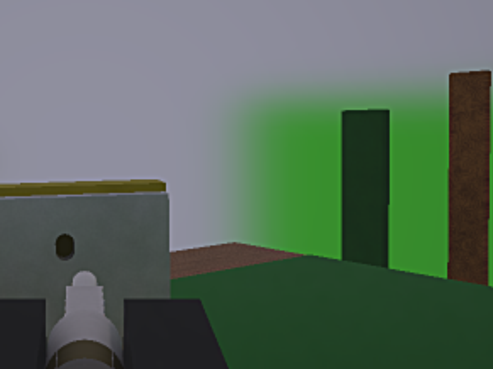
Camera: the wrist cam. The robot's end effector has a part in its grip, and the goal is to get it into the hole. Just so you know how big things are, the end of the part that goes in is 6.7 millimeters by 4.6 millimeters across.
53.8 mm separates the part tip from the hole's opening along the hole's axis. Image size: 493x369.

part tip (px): (84, 287)
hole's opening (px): (64, 247)
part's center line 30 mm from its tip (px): (84, 366)
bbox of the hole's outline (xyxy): [55, 233, 74, 260]
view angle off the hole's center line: 10.5 degrees
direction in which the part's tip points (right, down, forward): [0.00, -0.21, 0.98]
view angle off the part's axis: 21.9 degrees
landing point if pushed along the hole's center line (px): (65, 240)
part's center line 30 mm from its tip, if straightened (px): (104, 335)

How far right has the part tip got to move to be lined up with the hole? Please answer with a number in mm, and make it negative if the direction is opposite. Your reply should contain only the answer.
0

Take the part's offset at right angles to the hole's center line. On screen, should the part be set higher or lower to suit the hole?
lower

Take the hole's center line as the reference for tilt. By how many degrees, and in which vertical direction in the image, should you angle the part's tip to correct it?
8.8° down

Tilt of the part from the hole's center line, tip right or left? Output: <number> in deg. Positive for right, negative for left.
5.4

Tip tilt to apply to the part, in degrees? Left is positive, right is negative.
+5.4°
